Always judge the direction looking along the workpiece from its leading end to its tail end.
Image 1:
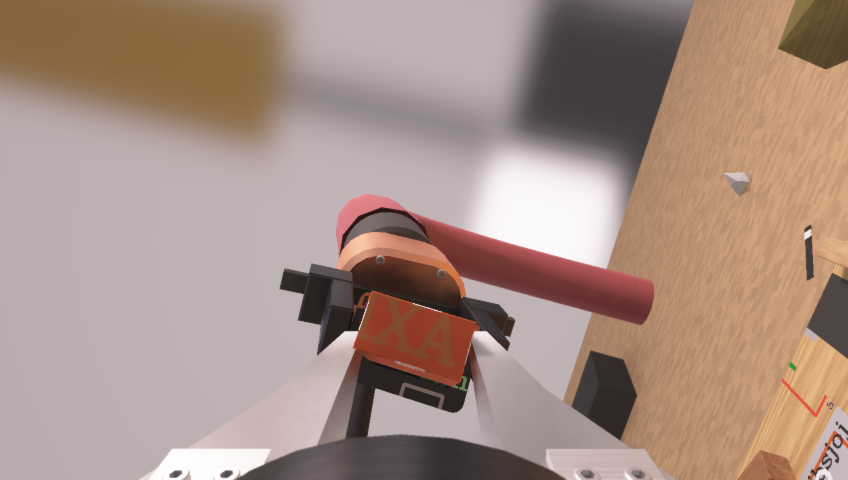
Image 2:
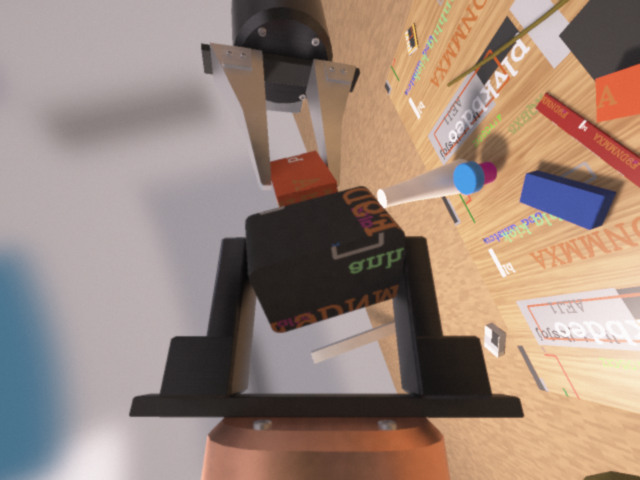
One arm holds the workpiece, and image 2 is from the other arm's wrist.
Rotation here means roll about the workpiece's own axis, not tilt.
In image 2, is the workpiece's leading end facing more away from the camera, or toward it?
toward
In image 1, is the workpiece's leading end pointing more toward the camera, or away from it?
away
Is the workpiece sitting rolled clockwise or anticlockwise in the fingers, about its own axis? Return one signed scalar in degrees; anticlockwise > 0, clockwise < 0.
17
